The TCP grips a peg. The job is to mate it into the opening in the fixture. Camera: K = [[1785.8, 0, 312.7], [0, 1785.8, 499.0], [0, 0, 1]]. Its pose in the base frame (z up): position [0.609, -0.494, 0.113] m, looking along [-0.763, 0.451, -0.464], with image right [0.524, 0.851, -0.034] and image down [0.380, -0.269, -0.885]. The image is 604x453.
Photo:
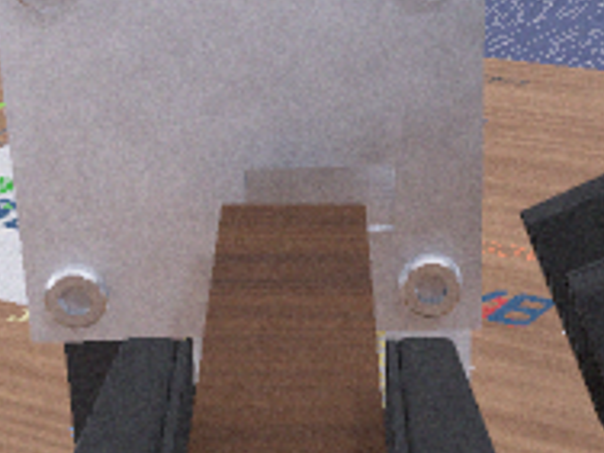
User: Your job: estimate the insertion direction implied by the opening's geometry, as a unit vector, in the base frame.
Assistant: [-0.85, 0.52, 0.00]

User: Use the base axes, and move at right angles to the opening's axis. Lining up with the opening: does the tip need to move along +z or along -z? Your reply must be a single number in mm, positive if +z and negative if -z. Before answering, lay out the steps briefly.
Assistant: Move right ≈ 2.6 mm, along [0.52, 0.85, -0.05]
Move to the far side ≈ -1.4 mm, along [-0.02, -0.04, -1.00]
z: 2.6 × -0.05 + -1.4 × -1.0 = 1.3 mm
=> +1.3

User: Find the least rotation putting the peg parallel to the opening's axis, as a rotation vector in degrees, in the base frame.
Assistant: [0, 0, 0]

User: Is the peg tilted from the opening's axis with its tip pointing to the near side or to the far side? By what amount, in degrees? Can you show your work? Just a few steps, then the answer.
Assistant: If it were straight, the peg would be seen about 19° from end-on
It's seen about 19° from end-on
Its back end leans 19 - 19 = 0°
=> 0 deg

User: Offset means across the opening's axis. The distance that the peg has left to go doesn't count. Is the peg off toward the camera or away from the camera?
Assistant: away from the camera

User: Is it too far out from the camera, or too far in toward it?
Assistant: Too far out from the camera, 1.4 mm.

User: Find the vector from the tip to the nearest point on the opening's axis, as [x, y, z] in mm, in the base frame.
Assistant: [1.4, 2.3, 1.3]
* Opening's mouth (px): x=319, y=200
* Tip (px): x=293, y=232
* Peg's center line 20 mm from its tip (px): x=291, y=305
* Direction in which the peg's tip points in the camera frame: [0.00, -0.46, 0.89]
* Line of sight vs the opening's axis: 18 deg
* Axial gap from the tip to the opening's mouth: 6.4 mm
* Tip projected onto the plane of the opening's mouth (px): x=294, y=212
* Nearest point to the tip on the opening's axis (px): x=319, y=220
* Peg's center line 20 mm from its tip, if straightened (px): x=291, y=305
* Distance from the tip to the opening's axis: 3.0 mm
